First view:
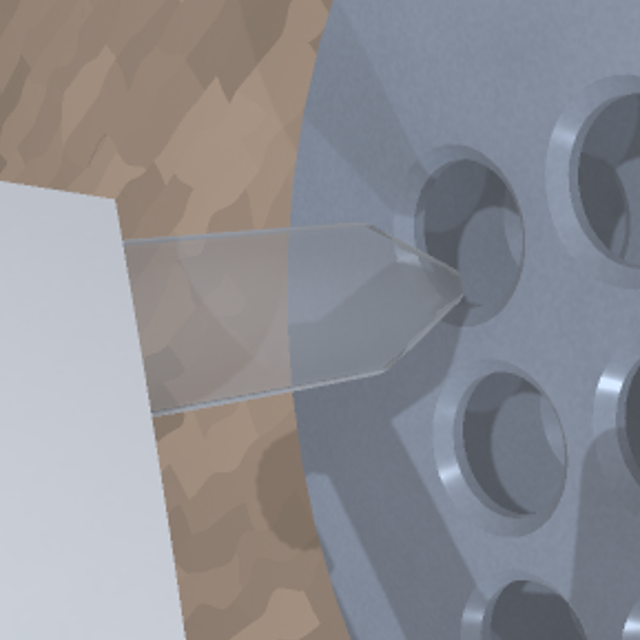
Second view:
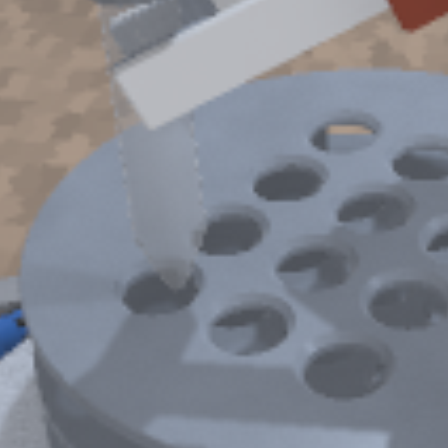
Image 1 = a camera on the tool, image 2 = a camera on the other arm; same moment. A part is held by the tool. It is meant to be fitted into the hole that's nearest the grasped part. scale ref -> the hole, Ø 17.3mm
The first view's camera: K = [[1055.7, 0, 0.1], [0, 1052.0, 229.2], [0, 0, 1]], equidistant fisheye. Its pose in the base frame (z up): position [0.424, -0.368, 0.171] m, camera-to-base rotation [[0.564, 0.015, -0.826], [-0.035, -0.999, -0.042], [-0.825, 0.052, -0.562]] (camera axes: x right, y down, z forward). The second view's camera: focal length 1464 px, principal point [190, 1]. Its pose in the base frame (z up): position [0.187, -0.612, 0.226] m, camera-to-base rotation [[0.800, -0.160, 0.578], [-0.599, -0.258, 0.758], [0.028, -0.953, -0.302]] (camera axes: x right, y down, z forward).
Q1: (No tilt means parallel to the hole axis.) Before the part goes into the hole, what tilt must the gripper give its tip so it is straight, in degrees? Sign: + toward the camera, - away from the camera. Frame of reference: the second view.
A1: -3°
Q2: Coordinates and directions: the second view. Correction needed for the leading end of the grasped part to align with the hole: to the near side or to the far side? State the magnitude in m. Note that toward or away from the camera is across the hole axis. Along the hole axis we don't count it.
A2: Far side, 0.0039 m
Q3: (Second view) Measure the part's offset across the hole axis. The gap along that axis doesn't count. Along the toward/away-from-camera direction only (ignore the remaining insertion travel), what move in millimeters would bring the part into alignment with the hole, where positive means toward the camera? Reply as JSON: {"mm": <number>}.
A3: {"mm": -3.9}
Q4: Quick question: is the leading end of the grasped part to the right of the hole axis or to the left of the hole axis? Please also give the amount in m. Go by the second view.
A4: Right, 0.0039 m
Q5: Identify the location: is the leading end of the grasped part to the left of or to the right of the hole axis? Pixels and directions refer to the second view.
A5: Right
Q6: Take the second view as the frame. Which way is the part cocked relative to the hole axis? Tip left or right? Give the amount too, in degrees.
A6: 0°
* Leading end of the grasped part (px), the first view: [451, 286]
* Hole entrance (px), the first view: [455, 235]
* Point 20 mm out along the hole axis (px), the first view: [325, 255]
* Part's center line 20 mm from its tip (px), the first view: [320, 304]
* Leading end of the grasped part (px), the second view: [176, 284]
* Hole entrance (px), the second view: [159, 285]
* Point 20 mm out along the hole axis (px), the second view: [148, 212]
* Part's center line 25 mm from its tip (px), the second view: [163, 189]
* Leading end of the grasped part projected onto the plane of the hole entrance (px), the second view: [177, 293]
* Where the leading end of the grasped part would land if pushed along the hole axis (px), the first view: [465, 283]
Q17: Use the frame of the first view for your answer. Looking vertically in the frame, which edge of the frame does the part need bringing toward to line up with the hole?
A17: The top edge
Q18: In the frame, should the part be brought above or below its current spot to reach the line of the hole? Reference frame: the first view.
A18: Above
